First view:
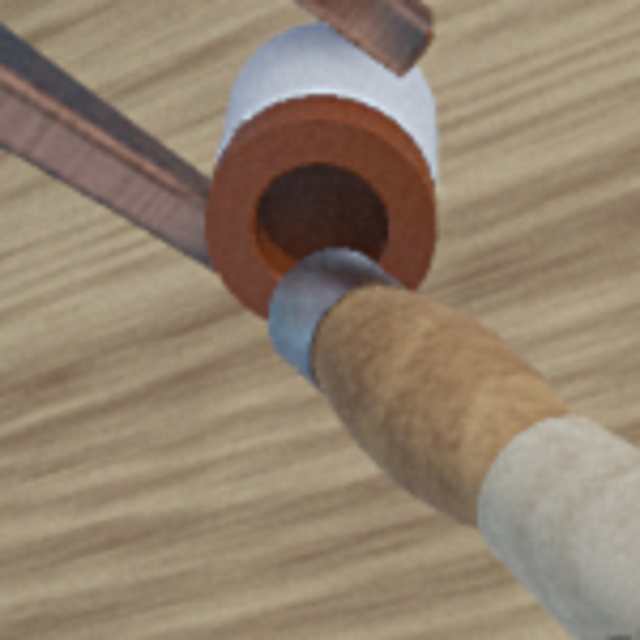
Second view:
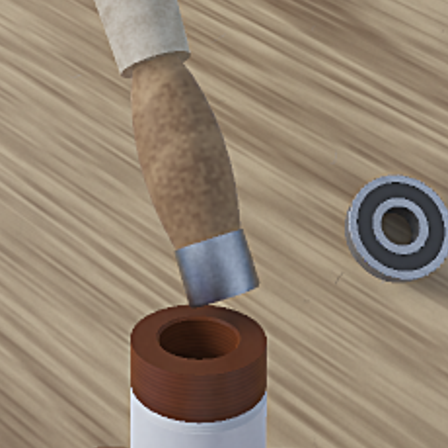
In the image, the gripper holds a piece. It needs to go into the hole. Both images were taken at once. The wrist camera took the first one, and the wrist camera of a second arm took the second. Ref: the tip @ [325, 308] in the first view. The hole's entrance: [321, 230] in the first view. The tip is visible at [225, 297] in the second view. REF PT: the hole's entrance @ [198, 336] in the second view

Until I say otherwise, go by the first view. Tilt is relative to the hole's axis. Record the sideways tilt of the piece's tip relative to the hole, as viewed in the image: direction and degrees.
Left, 28°
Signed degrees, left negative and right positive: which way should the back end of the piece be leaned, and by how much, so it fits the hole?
-28°
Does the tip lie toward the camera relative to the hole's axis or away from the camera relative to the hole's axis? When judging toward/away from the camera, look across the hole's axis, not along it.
away
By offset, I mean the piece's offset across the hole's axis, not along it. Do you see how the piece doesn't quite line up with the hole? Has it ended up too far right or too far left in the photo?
It's ended up too far right.
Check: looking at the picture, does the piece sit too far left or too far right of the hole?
Too far right
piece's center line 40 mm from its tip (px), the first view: [563, 504]
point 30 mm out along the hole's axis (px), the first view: [304, 382]
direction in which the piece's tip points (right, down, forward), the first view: [-0.52, -0.43, 0.74]
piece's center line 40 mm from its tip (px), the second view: [152, 54]
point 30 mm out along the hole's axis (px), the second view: [198, 135]
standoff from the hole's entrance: 4.2 mm
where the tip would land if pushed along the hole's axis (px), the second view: [225, 324]
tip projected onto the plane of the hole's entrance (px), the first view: [326, 289]
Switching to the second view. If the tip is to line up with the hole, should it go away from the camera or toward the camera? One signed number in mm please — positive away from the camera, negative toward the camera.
-3.8
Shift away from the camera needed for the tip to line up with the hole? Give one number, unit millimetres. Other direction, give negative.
-3.8
